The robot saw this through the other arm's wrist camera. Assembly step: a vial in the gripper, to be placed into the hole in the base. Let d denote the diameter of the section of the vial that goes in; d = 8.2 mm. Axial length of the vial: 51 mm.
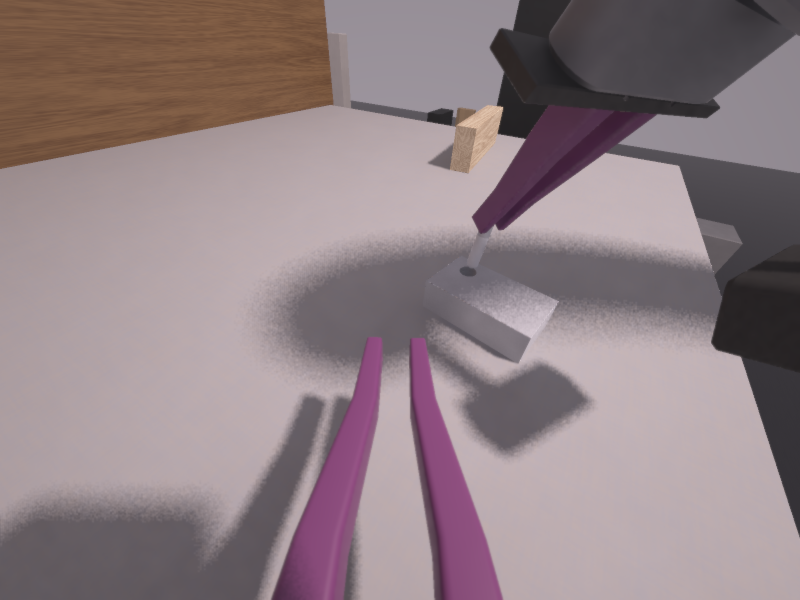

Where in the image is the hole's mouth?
[468, 271]
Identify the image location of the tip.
[470, 267]
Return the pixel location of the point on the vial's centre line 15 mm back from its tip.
[478, 248]
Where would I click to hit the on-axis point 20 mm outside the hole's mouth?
[473, 247]
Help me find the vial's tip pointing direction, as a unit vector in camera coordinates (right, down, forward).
[-0.20, 0.79, 0.57]
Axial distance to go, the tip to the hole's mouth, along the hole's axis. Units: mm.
2 mm
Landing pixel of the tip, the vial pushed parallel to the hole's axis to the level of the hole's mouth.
[470, 269]
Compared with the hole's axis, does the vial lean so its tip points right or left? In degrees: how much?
7.0° left
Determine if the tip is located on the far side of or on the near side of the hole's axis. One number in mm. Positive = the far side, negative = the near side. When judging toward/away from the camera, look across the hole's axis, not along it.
3
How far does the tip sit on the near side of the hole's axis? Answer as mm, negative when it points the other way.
-3
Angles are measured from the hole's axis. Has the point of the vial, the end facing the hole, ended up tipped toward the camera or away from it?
Toward the camera
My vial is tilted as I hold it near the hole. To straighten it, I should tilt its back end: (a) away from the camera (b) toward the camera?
b
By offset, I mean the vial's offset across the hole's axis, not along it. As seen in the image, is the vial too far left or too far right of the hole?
Too far right
